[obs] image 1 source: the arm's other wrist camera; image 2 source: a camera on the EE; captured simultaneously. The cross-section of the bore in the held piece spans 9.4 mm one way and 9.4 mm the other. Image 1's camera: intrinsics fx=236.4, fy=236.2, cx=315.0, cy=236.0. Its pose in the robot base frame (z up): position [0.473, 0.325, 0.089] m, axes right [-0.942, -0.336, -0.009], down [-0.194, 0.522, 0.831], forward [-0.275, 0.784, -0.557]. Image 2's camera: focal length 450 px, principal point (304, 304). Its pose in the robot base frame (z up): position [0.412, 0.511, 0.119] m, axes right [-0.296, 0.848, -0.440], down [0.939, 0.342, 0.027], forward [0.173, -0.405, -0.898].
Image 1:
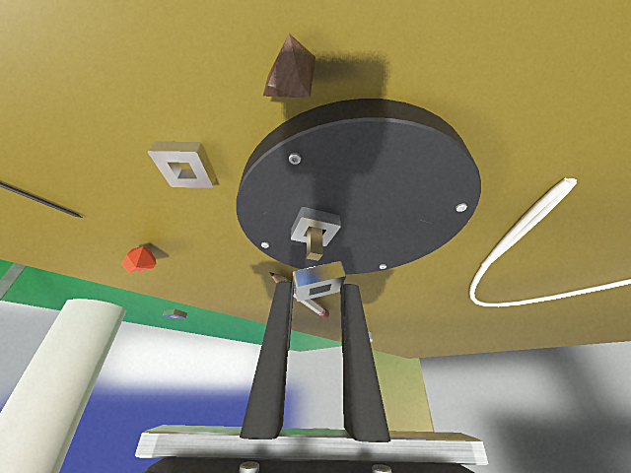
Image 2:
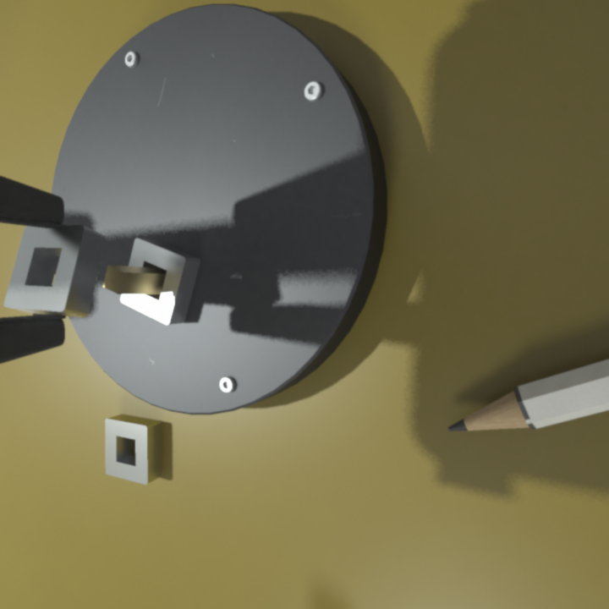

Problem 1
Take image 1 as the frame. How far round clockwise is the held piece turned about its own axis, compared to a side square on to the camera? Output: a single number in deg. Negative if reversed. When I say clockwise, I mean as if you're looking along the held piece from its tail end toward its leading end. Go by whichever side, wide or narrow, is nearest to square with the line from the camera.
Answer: 8.4
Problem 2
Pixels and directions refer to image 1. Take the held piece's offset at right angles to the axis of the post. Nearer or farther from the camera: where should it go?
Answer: farther
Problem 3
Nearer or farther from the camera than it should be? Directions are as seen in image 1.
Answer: nearer
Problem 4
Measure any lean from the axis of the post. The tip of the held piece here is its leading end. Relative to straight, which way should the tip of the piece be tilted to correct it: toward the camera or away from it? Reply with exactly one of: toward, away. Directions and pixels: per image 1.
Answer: away
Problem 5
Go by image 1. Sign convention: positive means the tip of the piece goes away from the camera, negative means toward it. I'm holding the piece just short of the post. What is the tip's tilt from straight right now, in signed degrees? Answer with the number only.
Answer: -3.5
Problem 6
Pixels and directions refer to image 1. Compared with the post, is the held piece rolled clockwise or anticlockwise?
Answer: anticlockwise
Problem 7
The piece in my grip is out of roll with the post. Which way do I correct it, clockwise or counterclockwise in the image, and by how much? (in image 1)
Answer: Clockwise, by 17.3°.
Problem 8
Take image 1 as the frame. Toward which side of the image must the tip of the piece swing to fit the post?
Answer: Right
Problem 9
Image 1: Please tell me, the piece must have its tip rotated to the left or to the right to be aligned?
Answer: To the right.
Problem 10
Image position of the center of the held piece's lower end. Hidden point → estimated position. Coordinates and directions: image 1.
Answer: (316, 275)
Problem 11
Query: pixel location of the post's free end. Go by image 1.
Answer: (314, 256)
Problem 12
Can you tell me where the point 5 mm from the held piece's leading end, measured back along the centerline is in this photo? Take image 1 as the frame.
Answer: (319, 285)
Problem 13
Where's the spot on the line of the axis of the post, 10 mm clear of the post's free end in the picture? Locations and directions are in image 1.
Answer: (314, 276)
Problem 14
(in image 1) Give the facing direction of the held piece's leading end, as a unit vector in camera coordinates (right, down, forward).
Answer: [-0.25, -0.84, 0.49]
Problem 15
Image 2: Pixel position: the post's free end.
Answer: (113, 279)
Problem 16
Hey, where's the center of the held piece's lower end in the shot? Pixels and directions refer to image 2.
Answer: (67, 275)
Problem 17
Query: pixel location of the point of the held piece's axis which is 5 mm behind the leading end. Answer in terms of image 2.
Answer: (50, 269)
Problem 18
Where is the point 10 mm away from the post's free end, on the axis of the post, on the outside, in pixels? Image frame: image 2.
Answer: (79, 278)
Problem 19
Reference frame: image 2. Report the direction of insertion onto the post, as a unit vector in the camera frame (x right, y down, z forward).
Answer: [0.44, -0.03, 0.90]
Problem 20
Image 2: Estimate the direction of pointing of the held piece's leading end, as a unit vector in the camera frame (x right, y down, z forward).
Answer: [0.37, 0.23, 0.90]
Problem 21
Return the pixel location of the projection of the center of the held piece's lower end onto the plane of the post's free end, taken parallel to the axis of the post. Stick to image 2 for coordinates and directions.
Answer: (104, 276)
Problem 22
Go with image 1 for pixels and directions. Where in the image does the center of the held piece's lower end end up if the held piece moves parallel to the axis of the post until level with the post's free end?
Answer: (316, 253)
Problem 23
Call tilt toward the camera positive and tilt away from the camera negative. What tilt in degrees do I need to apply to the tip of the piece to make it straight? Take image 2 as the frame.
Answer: +3.0°
